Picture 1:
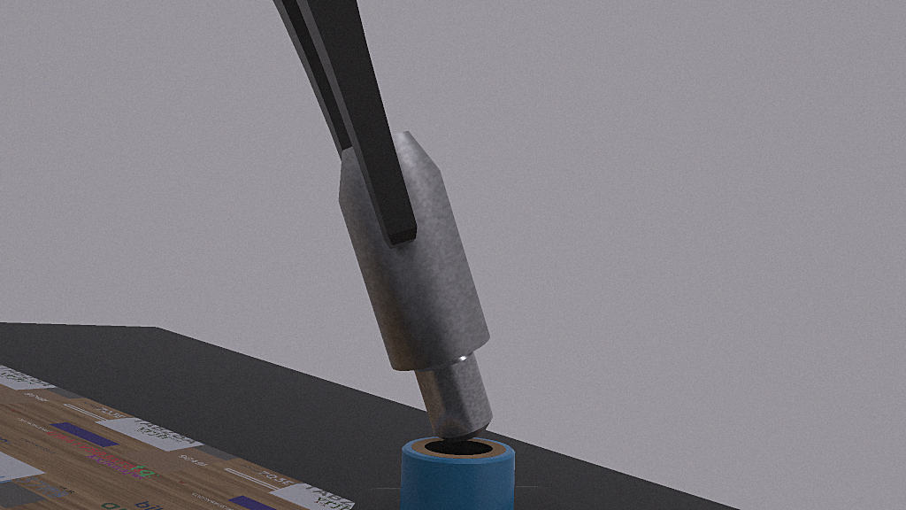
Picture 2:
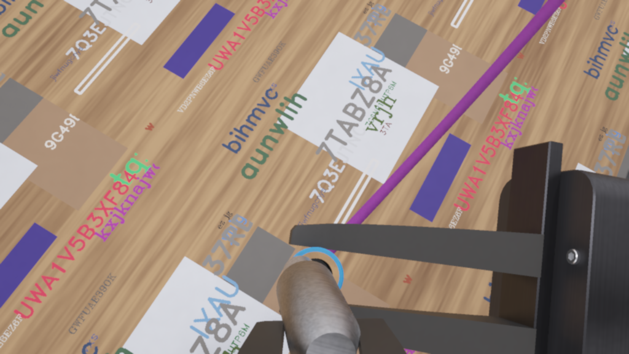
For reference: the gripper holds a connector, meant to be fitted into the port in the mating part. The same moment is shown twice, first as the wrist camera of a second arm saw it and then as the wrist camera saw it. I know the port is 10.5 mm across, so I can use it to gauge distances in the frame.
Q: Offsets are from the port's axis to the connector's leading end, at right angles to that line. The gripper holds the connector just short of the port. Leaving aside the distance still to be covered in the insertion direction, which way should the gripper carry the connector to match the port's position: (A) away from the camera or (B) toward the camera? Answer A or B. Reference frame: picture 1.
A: B
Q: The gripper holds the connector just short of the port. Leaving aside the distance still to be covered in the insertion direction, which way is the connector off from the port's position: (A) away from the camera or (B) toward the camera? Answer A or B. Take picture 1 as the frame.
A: A
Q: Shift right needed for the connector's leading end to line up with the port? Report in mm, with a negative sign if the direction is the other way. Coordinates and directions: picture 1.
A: -1.1
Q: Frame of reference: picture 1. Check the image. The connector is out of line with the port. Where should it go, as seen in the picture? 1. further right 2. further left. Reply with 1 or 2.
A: 2
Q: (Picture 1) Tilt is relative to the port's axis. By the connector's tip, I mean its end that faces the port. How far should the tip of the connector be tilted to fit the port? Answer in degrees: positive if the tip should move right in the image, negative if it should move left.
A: -18°
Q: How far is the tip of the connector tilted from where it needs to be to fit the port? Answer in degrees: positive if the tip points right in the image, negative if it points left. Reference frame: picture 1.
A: +18°
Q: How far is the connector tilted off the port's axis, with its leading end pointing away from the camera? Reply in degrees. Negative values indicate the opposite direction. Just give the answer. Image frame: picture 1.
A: +10
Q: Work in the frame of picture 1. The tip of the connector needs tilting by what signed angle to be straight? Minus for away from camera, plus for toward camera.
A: +10°
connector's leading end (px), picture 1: x=466, y=432
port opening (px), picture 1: x=458, y=447
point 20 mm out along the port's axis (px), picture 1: x=462, y=316
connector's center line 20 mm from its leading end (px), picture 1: x=429, y=314
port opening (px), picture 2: x=315, y=275
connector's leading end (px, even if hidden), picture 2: x=299, y=269
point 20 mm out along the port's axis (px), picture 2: x=319, y=279
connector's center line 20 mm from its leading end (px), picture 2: x=309, y=298
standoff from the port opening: 1.3 mm
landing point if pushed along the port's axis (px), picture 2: x=298, y=269
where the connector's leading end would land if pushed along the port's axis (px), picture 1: x=465, y=440
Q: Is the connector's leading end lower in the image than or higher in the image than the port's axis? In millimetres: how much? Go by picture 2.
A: 1.9 mm higher
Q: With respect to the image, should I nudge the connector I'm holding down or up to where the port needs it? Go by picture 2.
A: down
